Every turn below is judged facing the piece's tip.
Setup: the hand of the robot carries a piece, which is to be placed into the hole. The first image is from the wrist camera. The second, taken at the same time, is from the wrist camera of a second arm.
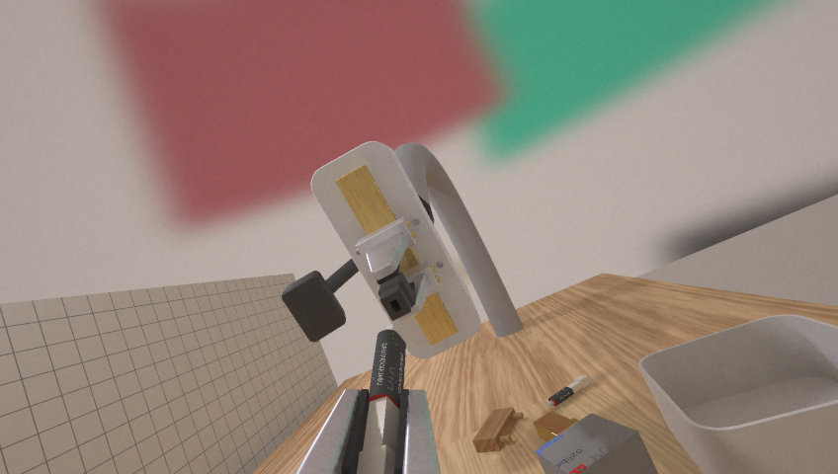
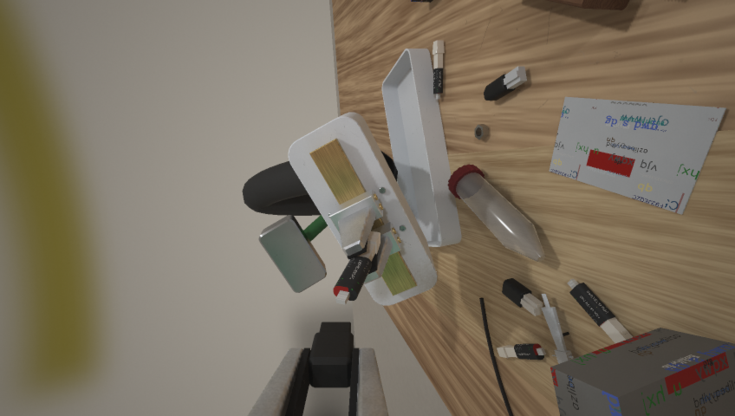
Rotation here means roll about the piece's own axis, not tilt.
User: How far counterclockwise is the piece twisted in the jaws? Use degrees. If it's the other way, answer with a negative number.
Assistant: -28
